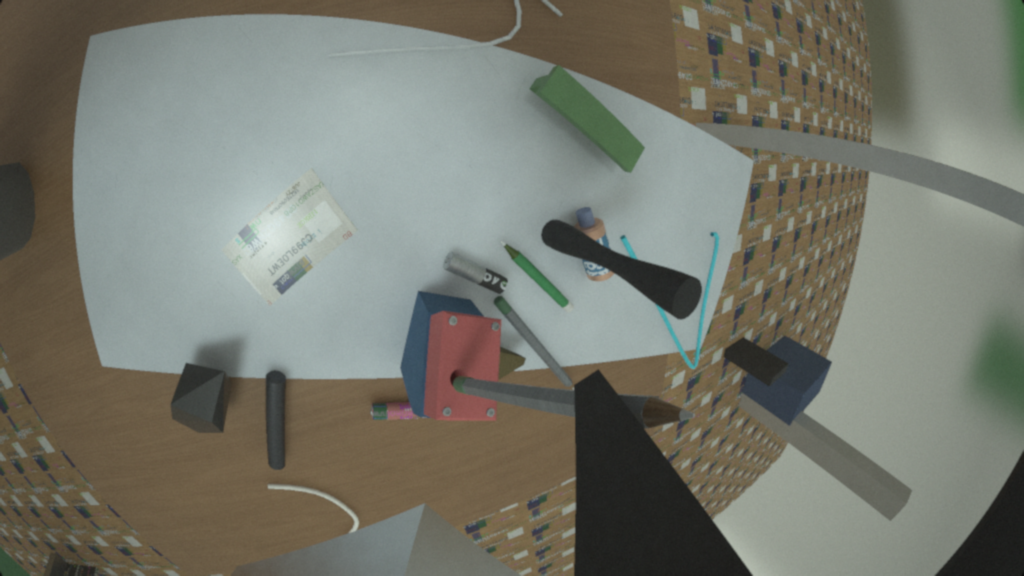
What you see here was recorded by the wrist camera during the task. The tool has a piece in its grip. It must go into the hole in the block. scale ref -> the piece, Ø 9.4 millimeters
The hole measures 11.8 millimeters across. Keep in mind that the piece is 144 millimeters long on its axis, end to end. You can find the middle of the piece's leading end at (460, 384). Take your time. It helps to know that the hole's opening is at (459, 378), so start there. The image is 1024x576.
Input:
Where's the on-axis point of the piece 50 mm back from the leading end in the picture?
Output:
(502, 392)

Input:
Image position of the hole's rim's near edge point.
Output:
(449, 377)

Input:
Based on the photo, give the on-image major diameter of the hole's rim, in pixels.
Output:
20 px

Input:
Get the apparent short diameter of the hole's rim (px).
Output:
18 px

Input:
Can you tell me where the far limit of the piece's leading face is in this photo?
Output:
(466, 384)

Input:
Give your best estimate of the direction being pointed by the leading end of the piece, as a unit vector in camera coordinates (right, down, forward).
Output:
[-0.49, 0.17, 0.86]

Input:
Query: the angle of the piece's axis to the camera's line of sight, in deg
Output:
22 degrees

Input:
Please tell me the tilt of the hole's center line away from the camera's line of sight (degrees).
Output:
22 degrees

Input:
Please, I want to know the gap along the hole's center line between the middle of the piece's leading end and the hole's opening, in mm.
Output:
9 mm

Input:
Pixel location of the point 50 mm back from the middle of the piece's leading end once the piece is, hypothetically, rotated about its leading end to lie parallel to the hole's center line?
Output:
(503, 389)

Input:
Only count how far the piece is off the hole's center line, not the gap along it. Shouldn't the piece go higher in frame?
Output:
Yes

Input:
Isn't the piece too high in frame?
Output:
No

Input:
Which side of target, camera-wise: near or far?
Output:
Near.

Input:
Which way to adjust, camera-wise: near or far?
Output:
Far.

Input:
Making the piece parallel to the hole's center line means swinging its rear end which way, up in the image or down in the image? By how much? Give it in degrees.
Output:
up, 1 degree

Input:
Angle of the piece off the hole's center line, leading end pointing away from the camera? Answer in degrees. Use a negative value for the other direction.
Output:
1

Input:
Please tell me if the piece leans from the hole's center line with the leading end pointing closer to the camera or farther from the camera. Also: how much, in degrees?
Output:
farther, 1 degree
